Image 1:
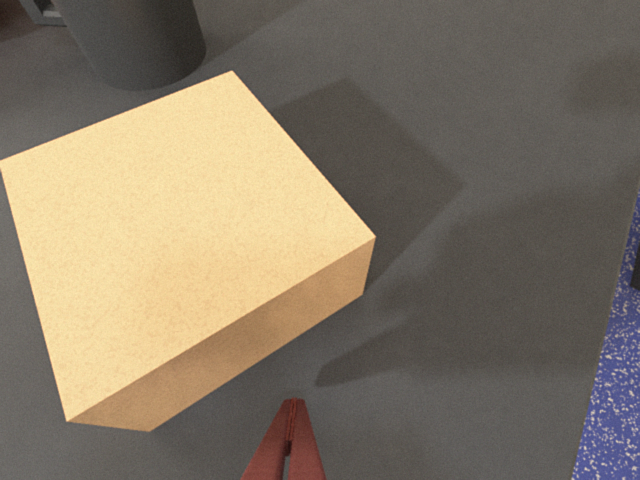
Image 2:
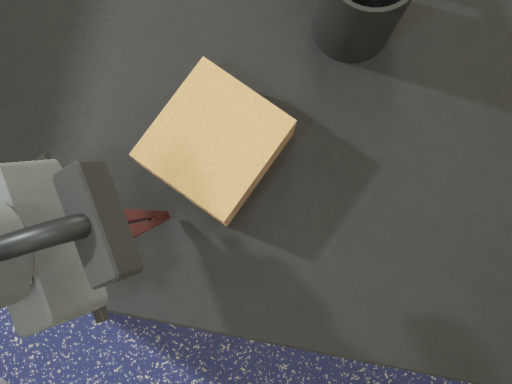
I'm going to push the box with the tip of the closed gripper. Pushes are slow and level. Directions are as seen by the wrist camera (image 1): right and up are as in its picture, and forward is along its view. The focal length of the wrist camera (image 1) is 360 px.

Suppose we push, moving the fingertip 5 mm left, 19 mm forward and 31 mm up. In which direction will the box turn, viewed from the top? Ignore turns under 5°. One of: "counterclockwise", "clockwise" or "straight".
counterclockwise
